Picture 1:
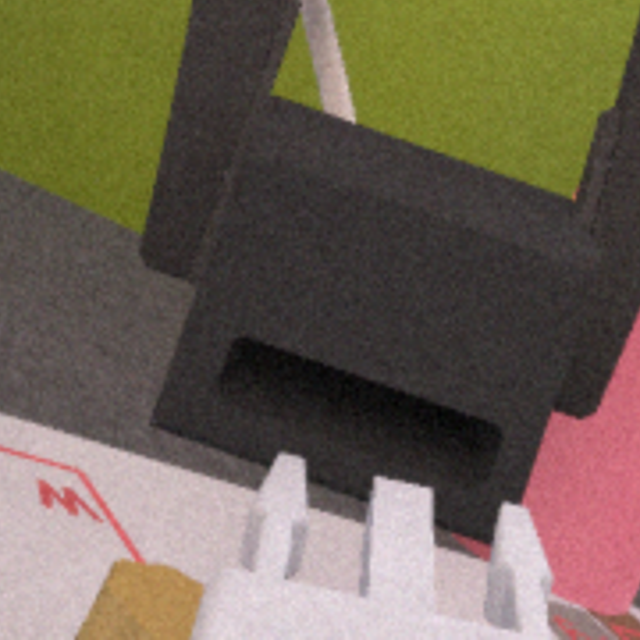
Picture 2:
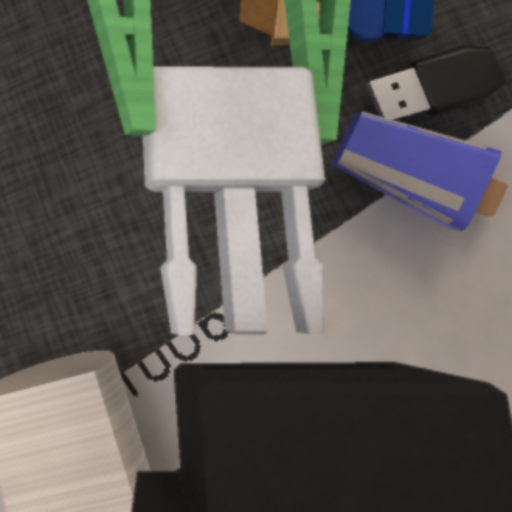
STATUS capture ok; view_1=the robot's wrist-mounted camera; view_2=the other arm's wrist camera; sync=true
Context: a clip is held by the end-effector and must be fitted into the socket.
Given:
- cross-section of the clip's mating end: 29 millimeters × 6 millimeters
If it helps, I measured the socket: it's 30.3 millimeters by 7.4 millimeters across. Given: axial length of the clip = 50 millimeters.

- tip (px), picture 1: (397, 510)
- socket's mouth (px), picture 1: (359, 413)
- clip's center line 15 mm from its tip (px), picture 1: (395, 585)
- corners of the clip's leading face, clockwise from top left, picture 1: (277, 452), (529, 508), (517, 568), (265, 511)
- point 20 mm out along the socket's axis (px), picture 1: (354, 499)
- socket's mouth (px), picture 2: (294, 366)
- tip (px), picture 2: (246, 333)
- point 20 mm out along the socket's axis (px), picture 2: (280, 246)
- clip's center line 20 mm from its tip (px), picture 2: (236, 222)
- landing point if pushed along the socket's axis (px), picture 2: (249, 363)
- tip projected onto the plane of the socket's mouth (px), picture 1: (397, 487)

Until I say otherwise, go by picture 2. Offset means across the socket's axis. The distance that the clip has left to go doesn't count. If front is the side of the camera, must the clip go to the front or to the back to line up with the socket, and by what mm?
To the front, 4.4 mm.

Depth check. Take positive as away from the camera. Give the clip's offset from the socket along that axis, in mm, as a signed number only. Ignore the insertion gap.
+4.4

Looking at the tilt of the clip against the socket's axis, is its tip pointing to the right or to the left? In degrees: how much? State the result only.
1° left

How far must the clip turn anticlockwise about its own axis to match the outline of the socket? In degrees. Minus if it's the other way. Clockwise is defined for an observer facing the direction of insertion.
-7

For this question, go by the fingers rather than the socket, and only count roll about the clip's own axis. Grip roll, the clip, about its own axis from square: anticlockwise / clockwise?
clockwise

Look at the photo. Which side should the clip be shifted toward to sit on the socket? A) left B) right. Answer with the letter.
B

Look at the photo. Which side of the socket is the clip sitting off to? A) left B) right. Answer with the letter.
A
